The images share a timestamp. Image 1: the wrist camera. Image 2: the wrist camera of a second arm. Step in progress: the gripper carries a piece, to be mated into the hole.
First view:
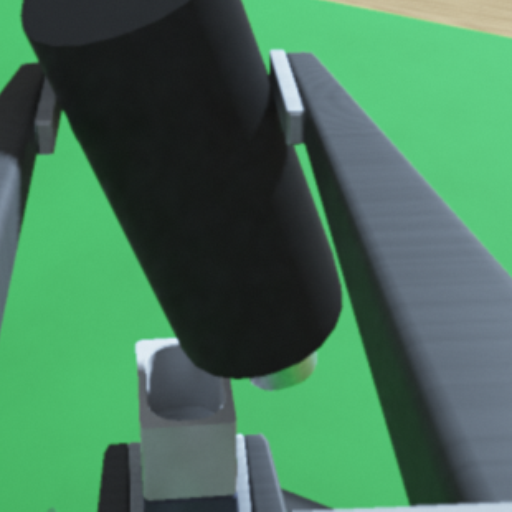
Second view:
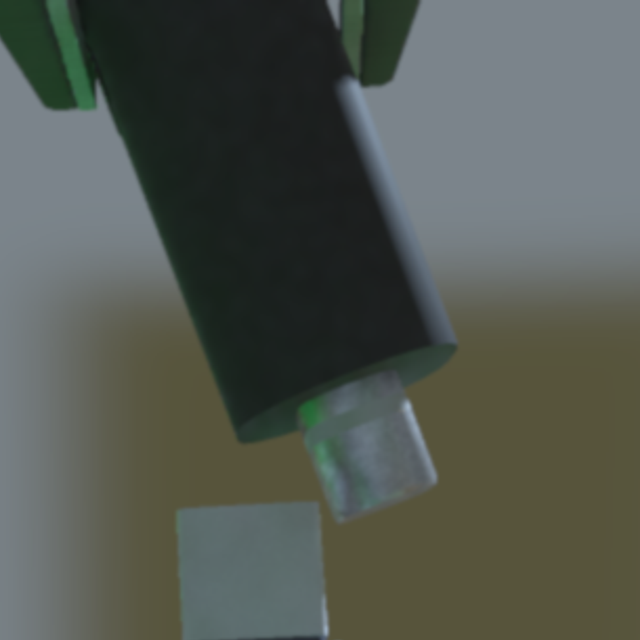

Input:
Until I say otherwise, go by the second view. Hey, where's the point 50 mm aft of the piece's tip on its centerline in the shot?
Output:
x=251, y=150
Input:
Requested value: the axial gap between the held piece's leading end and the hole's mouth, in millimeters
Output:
3.1 mm
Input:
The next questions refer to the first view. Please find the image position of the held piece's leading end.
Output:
x=279, y=346
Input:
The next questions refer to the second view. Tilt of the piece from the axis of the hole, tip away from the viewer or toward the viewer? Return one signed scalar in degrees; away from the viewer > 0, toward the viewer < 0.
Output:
11
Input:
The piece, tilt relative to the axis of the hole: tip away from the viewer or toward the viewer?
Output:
away
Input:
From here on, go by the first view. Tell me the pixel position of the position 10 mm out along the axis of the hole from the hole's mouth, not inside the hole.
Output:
x=182, y=335
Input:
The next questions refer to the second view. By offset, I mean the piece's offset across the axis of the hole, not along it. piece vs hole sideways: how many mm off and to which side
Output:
18.1 mm, right
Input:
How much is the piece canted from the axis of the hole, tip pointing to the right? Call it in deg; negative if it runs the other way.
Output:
17
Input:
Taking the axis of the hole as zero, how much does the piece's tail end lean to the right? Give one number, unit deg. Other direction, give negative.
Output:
-17
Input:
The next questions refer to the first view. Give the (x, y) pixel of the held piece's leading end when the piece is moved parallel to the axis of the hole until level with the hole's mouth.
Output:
x=279, y=359
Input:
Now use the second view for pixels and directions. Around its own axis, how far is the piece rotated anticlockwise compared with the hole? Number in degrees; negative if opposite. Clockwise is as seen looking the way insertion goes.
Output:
-2
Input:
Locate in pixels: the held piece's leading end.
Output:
x=386, y=504
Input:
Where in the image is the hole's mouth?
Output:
x=248, y=528
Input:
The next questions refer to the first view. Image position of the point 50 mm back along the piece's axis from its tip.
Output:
x=195, y=150
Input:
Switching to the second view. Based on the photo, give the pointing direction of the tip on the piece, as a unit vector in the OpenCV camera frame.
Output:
[0.36, 0.93, 0.01]
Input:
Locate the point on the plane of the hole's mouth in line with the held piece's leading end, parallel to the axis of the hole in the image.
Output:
x=387, y=526
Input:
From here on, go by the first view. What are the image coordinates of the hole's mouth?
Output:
x=184, y=379
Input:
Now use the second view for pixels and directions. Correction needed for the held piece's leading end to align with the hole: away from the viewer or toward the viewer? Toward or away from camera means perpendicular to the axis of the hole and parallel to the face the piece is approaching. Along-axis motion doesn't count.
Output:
toward
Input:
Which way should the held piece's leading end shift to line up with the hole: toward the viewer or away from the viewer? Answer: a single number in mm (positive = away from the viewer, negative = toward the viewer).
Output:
-4.8
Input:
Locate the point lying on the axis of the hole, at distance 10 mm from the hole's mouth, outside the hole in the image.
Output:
x=244, y=453
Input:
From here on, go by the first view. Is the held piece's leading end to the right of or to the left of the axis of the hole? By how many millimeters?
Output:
right, 17.8 mm
